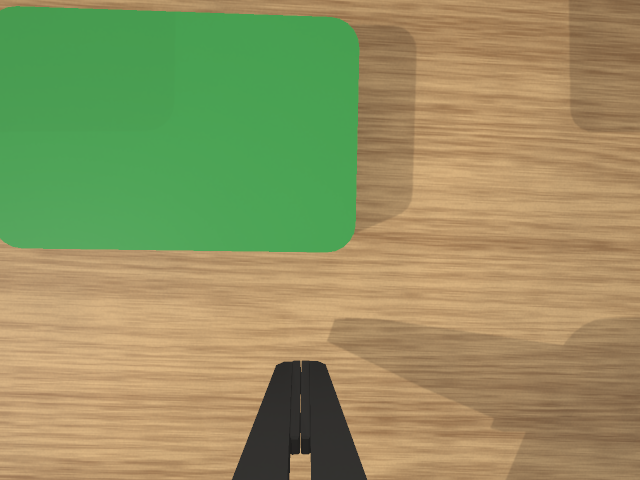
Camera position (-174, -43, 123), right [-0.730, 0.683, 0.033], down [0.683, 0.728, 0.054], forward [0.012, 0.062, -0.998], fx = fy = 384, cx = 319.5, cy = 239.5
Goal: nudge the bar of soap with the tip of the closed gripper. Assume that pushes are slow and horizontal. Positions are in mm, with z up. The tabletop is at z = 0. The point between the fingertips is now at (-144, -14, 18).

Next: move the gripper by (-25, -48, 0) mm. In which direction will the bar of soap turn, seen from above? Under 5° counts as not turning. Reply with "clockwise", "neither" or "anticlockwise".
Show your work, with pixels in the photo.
The push goes from (301, 368) to (245, 177).
In the photo, it goes mostly up.
The center of mass is at (192, 143). Projected to the push's height, it's at (186, 139).
The push's line passes right of the center of mass.
Pushing up, right of the center of mass, turns it counterclockwise.
Answer: anticlockwise

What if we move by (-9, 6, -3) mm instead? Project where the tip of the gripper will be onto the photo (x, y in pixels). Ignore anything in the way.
(339, 355)
